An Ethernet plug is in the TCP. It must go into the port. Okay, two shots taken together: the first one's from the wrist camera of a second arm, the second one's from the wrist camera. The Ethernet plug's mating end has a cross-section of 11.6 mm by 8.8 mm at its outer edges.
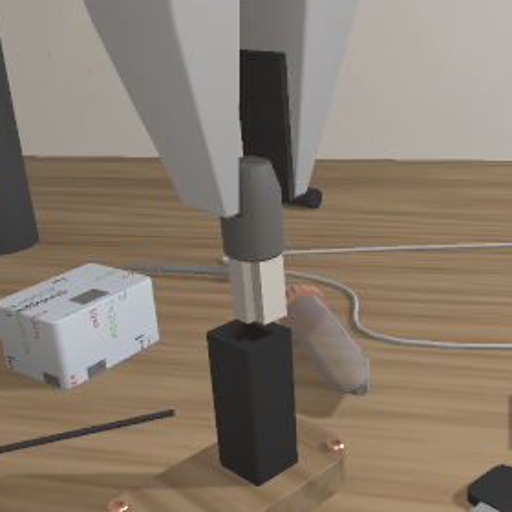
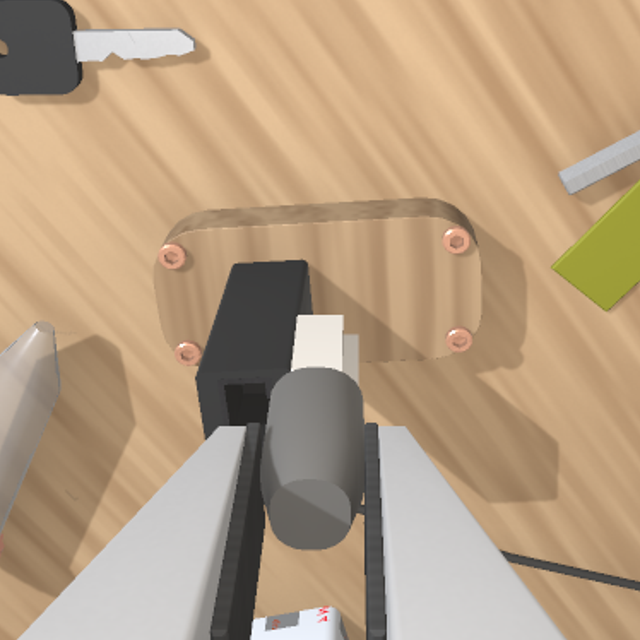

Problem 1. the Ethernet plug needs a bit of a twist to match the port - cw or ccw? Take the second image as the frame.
ccw
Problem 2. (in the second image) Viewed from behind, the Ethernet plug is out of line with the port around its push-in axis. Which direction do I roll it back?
Counterclockwise
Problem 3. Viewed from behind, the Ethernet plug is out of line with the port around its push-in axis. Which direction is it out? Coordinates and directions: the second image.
Clockwise
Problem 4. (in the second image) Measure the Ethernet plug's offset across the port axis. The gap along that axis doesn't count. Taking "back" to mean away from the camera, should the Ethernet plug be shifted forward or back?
back
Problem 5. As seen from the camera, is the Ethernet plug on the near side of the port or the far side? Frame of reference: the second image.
near
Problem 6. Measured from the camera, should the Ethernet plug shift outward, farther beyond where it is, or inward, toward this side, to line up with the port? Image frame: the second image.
Outward
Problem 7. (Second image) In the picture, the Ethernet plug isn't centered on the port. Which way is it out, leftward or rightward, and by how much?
Rightward, 9.8 mm
